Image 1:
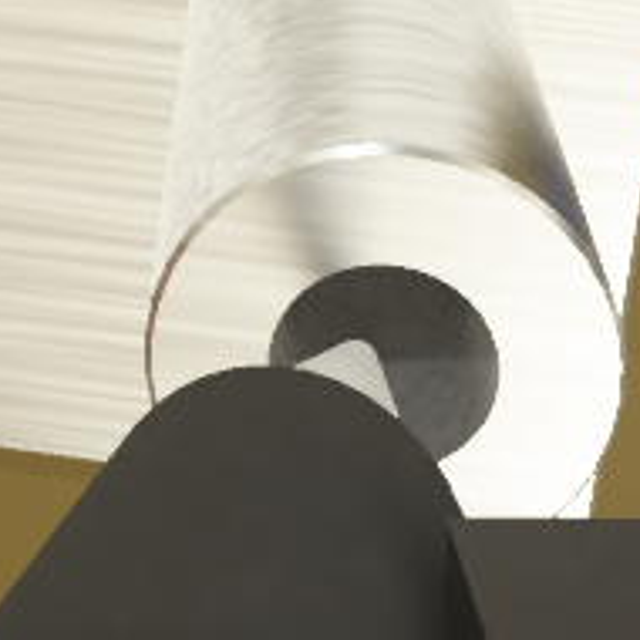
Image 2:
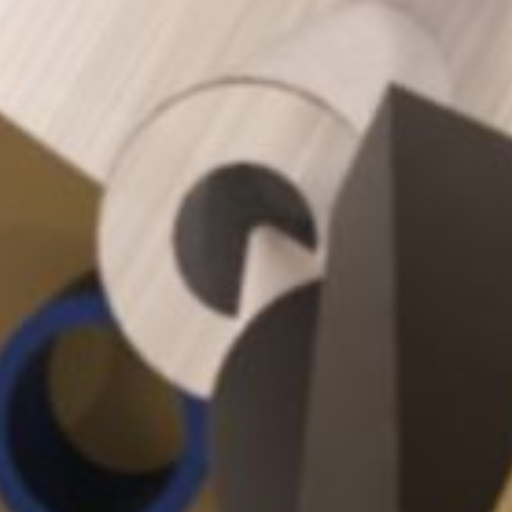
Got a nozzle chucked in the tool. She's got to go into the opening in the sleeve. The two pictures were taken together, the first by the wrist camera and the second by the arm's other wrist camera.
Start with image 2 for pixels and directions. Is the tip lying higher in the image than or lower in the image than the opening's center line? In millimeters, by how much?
1 mm higher

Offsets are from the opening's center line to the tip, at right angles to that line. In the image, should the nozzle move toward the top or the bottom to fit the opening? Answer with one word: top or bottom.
bottom

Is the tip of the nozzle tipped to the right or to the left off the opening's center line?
left

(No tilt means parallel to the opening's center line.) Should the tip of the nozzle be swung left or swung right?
It should be swung right.
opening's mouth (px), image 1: (383, 369)
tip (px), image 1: (356, 363)
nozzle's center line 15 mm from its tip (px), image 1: (321, 459)
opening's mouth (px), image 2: (244, 239)
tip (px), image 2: (264, 240)
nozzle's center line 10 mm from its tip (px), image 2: (284, 288)
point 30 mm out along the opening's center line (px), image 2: (96, 426)
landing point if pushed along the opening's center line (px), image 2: (270, 232)
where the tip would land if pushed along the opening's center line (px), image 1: (354, 339)

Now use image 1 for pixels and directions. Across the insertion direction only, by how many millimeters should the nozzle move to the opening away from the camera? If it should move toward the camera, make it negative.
+2 mm

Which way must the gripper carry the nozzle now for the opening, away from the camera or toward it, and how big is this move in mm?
Away from the camera, 2 mm.
